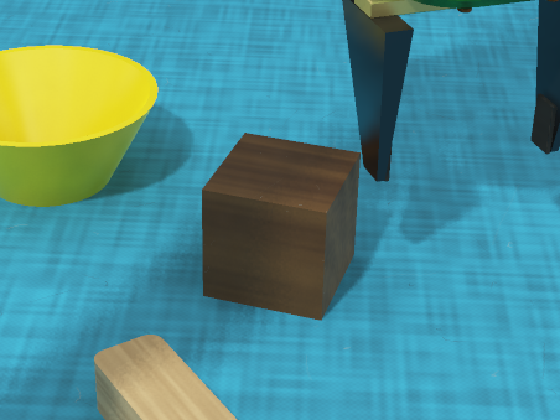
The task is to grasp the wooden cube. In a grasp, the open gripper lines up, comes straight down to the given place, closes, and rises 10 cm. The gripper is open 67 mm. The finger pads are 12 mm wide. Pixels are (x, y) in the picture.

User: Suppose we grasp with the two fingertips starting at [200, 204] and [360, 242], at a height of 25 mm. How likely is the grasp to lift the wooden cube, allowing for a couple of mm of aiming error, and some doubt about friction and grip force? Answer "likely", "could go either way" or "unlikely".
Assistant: likely
